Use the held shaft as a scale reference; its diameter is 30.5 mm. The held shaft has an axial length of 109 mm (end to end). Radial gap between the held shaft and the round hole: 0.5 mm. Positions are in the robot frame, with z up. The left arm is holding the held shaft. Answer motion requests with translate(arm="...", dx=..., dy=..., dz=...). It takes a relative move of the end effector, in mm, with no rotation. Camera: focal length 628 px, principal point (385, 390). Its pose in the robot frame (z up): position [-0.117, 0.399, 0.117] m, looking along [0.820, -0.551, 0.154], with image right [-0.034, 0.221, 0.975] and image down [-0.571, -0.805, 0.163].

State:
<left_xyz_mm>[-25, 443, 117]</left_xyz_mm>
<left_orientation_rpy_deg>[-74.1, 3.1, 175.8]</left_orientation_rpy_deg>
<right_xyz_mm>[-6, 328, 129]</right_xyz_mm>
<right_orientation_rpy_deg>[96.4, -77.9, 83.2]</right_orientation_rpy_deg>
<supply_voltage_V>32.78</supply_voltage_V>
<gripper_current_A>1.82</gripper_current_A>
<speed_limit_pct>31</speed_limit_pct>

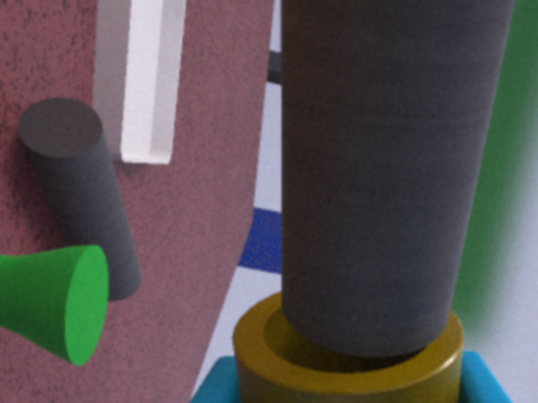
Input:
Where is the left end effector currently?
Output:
[-25, 443, 117]

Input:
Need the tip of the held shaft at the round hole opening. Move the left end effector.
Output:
translate(arm="left", dx=-1, dy=-5, dz=-2)

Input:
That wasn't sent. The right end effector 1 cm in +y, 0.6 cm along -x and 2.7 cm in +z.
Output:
translate(arm="right", dx=-6, dy=10, dz=27)
